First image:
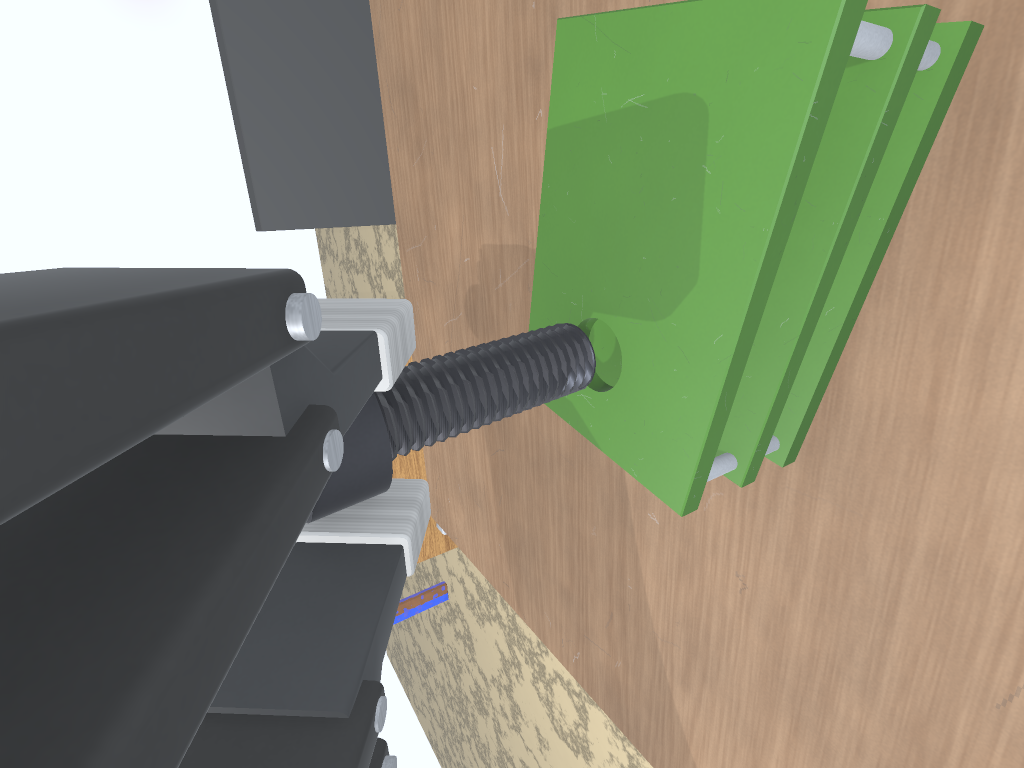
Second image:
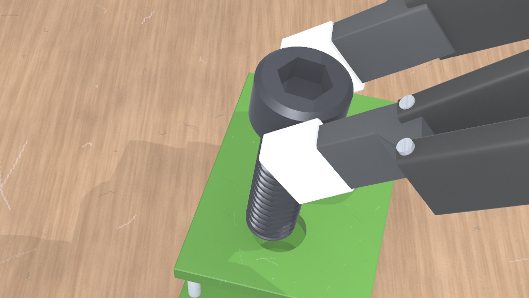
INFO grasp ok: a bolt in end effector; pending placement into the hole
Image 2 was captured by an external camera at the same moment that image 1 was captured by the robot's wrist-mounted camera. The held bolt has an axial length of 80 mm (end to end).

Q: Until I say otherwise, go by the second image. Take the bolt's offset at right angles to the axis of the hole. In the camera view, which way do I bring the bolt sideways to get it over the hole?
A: To the right
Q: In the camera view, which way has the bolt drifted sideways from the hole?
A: To the left
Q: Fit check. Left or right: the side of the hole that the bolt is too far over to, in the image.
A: Left
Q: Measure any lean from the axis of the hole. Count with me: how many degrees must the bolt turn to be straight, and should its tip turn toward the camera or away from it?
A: 1.6 degrees, toward the camera.
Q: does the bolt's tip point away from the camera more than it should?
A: yes
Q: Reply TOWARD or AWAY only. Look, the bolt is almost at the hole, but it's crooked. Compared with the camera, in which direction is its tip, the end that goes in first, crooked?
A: AWAY
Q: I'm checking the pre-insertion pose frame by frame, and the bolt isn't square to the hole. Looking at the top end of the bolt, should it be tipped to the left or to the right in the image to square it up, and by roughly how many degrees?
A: To the left, about 5.9°
